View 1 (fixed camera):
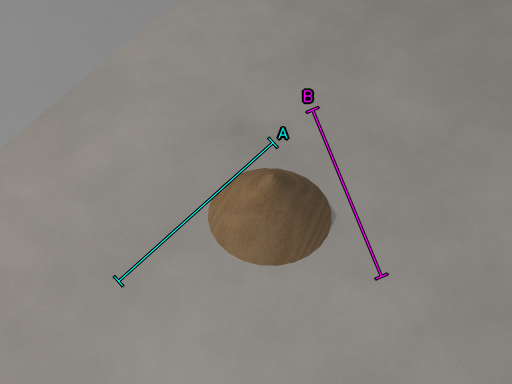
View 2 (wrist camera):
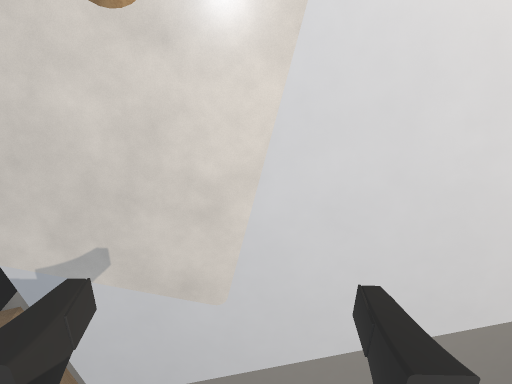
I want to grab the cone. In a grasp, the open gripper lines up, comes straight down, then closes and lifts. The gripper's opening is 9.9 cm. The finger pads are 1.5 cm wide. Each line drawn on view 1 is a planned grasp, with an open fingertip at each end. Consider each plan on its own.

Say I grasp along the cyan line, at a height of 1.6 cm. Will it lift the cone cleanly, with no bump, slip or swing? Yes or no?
No

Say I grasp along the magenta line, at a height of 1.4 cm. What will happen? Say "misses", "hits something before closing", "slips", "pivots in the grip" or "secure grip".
misses

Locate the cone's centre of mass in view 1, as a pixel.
[270, 204]
